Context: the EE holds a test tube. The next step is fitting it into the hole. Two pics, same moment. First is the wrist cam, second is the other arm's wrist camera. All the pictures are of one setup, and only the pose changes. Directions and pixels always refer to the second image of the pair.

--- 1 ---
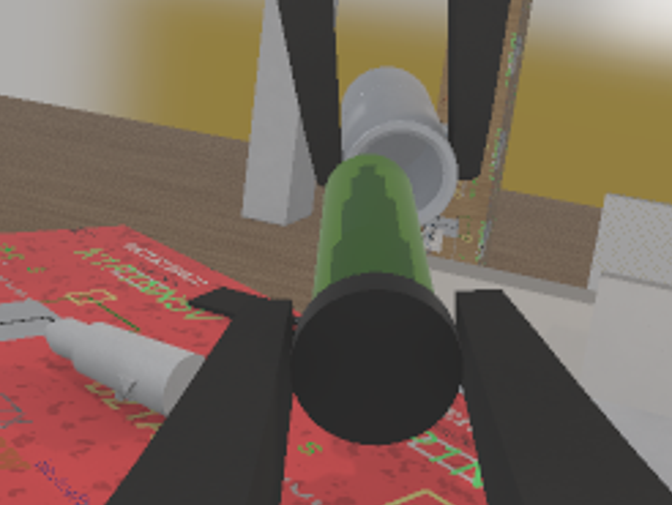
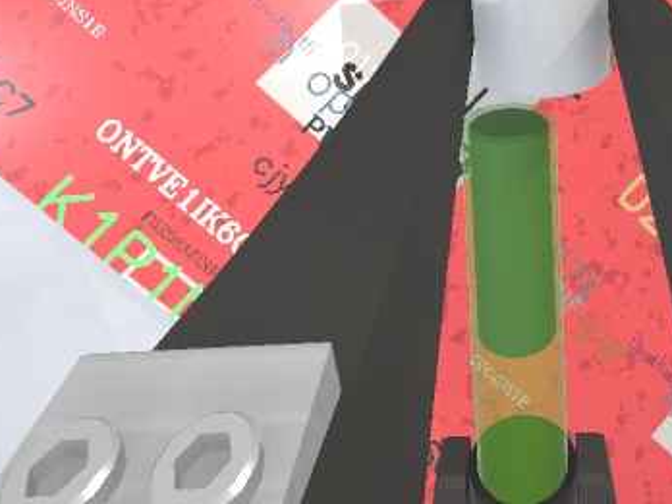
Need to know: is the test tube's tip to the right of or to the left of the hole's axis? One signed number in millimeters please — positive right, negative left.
-8.6
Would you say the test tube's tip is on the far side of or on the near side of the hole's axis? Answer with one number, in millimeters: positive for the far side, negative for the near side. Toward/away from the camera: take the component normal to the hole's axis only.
+1.0
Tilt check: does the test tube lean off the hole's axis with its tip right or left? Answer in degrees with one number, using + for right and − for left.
+1
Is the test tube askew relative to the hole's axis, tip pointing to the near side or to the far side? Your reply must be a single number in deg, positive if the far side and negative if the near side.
+3

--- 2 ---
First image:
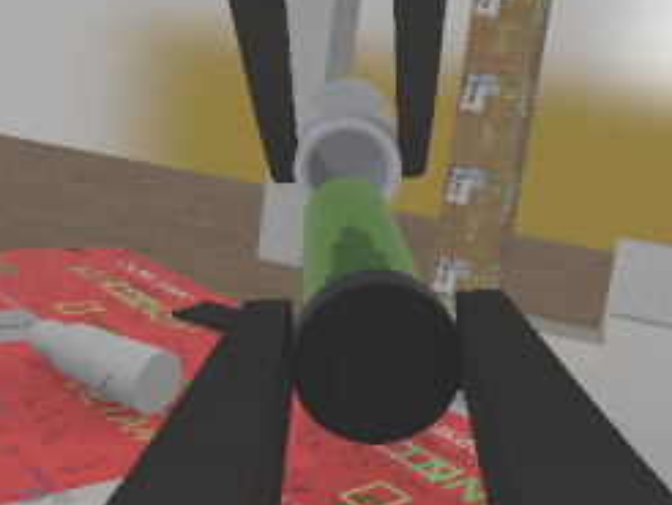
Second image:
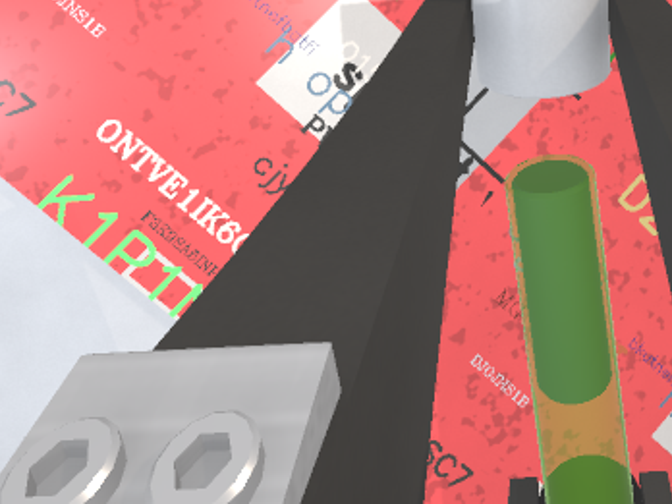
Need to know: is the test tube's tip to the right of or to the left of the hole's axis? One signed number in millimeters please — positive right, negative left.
-0.1
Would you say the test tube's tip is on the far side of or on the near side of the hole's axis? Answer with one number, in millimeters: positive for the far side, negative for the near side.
+4.7
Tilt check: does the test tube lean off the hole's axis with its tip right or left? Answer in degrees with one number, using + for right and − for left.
-4
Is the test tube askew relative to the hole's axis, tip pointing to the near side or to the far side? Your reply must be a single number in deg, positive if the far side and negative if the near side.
+4

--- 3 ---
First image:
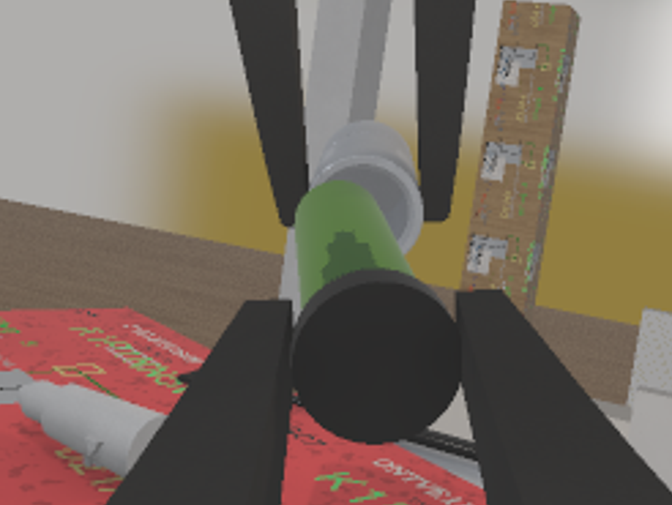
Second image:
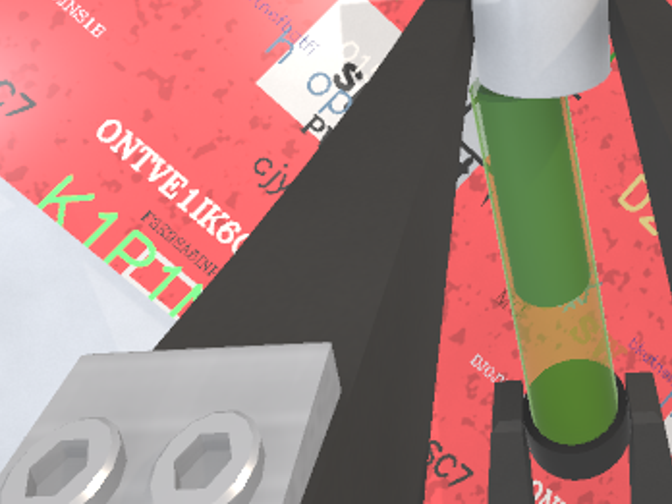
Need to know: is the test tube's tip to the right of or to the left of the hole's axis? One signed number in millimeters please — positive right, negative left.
-6.3
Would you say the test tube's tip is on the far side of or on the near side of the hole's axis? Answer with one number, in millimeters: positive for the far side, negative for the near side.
+1.5
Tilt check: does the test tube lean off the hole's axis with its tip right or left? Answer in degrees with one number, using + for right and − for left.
-6
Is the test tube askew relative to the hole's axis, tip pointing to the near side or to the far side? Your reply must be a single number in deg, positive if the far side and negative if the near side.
0
